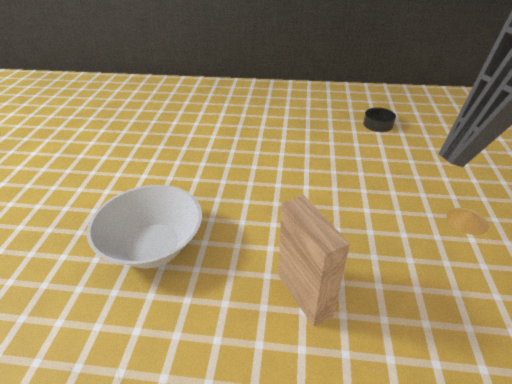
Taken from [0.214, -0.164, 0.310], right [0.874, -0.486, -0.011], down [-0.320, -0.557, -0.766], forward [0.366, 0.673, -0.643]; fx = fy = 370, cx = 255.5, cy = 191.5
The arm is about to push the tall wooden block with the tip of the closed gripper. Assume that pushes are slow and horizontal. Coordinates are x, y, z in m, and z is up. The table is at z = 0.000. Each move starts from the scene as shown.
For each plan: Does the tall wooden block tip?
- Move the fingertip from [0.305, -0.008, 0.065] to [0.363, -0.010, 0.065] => Yes.
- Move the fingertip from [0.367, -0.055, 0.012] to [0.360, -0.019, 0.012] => No.
